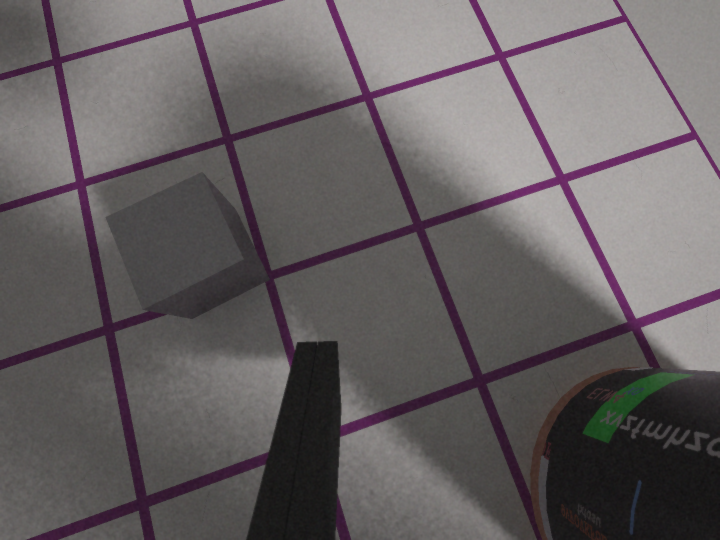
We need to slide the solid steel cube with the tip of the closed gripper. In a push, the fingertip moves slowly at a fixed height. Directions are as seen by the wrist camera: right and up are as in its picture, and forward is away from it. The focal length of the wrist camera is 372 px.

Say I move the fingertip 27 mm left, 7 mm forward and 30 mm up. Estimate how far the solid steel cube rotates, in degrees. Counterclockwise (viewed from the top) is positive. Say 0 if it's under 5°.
28
